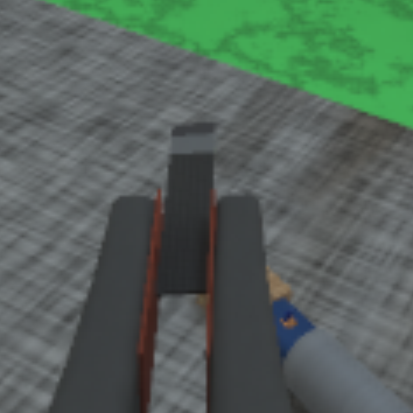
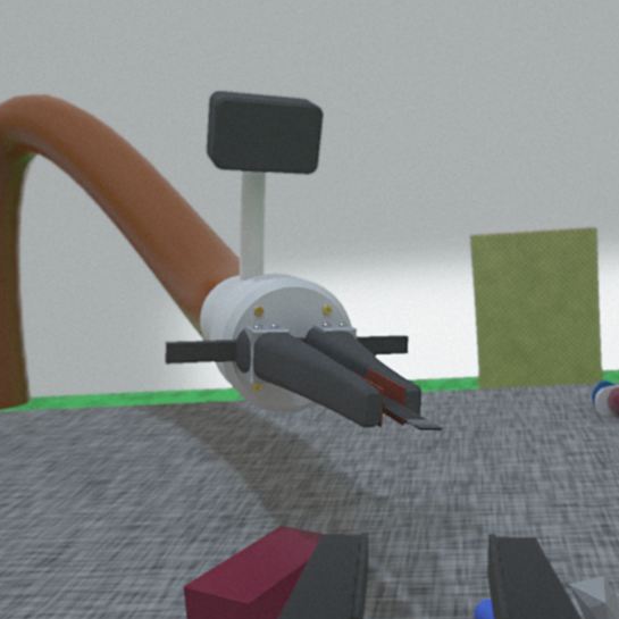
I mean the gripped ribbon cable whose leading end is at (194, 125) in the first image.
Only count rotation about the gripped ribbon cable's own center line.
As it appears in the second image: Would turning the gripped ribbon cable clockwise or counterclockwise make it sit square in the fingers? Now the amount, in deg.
4° counterclockwise
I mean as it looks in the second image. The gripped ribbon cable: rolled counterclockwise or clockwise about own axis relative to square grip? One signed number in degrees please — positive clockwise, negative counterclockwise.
4
